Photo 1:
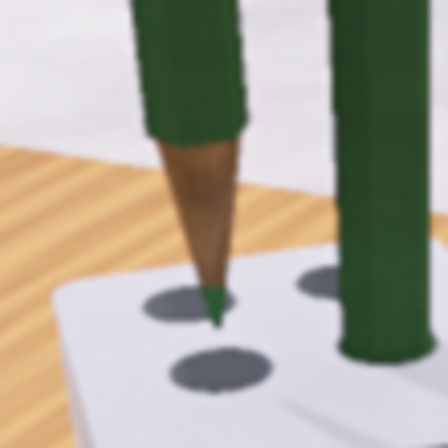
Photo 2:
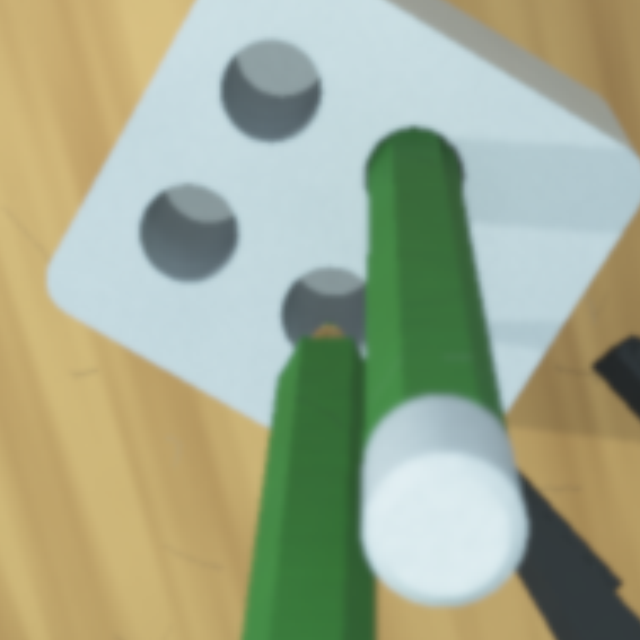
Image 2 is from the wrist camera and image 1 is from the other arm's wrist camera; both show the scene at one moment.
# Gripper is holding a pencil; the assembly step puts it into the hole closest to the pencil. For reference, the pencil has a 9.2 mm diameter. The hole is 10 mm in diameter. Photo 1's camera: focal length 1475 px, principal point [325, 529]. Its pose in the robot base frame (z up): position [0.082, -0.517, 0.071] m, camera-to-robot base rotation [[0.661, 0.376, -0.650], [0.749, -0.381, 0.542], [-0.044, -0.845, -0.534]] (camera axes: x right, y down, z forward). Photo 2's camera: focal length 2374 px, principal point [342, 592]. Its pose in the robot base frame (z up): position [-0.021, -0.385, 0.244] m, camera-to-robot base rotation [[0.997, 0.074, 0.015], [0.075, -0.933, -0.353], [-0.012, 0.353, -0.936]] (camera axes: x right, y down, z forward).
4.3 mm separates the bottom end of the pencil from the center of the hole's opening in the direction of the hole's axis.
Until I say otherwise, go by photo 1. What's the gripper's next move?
It's lined up and straight, so guide it straight in.
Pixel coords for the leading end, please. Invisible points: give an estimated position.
[217, 327]
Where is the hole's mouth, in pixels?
[221, 369]
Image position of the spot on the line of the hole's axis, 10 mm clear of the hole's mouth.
[212, 269]
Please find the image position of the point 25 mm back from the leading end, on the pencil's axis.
[190, 52]
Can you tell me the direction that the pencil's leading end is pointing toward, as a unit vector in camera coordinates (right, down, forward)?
[0.05, 0.84, 0.54]
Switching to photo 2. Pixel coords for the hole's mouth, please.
[330, 315]
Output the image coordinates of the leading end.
[330, 326]
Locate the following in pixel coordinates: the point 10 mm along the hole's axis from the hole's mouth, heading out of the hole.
[328, 340]
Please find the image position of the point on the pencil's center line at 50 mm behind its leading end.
[319, 490]
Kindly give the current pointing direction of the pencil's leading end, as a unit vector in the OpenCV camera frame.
[0.01, -0.36, 0.93]
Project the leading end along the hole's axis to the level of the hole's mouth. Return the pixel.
[331, 315]
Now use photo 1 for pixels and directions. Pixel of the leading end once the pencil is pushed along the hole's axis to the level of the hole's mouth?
[221, 370]
